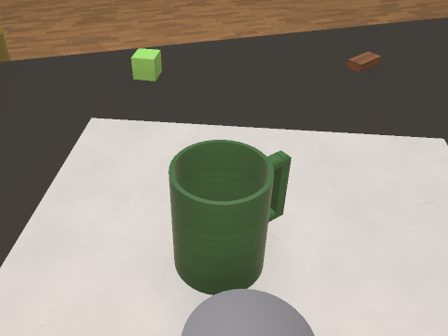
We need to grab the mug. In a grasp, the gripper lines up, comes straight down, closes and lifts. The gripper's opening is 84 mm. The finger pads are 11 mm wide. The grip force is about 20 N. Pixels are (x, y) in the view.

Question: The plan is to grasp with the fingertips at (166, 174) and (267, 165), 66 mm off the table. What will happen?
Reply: A finger hits the mug on the way in.
